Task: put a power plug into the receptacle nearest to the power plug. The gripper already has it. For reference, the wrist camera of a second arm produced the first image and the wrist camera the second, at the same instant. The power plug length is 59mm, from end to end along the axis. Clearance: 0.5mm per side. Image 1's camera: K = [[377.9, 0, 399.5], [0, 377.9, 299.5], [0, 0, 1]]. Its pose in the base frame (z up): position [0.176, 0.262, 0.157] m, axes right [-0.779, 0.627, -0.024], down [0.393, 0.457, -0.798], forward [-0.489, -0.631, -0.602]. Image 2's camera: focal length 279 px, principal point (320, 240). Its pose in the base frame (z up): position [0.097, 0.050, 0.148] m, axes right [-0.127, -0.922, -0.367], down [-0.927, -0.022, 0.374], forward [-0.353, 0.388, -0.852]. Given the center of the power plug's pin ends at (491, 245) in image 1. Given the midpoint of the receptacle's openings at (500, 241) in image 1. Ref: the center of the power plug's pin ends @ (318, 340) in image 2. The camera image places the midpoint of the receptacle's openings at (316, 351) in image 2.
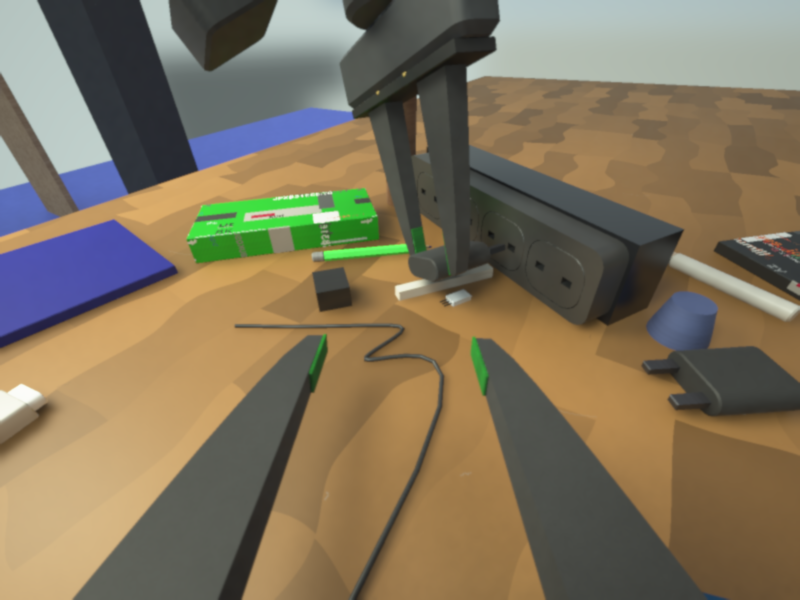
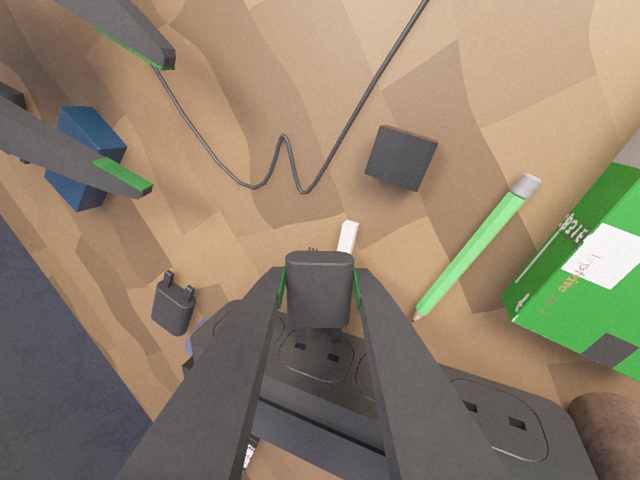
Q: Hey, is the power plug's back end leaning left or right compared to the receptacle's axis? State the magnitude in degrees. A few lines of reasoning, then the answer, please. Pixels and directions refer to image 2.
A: Tip at (318, 340)
50 mm back along its center line: (319, 271)
If it were straight, that would be at (323, 271)
The difference has a component of 4.1 px left
At about 1.84 px/mm, that's 4.1 / 1.84 = 2.2 mm
Its back end leans asin(2.2 / 50) = 3° that way, so its tip points right
Final answer: Left, 3°
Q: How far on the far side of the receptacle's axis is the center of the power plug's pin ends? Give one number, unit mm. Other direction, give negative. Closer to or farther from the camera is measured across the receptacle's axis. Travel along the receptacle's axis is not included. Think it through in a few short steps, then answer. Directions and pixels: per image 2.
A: Image 2: tip at (318, 340), receptacle at (316, 351)
Image 1: tip at (491, 245), receptacle at (500, 241)
Let g be the gap along the axis, d the offset away from image 2's camera, and s the offset to the right in image 2
s ≈ 0.4 mm
In image 2 it looks 6.3 mm out along the axis: 0.68 g + 0.73 d = 6.3
In image 1 it looks 1.2 mm across the axis (down is positive): 0.96 d - 0.29 s = 1.2
Solving: g = 7.8 mm, d = 1.4 mm
Final answer: 1.4
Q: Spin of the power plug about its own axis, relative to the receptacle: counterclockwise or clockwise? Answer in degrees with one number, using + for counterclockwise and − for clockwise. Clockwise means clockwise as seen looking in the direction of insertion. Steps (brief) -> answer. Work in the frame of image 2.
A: Across its tip, its midline runs from (295, 340) to (341, 341)
Matched to the receptacle, that would run from (297, 334) to (339, 347)
So it's rolled about 21° counterclockwise
Final answer: 21
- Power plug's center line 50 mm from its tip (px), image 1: (433, 264)
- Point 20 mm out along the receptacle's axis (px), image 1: (478, 248)
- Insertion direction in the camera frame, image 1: [0.89, -0.29, 0.35]
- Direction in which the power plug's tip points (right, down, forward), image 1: [0.87, -0.31, 0.39]
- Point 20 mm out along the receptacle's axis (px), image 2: (318, 327)
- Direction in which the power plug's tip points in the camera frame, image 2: [-0.02, 0.91, 0.42]
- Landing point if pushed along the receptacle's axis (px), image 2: (317, 350)
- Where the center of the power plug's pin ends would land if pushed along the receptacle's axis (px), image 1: (500, 242)
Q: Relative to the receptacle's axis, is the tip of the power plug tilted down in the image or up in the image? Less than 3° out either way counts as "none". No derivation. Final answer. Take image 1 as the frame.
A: none
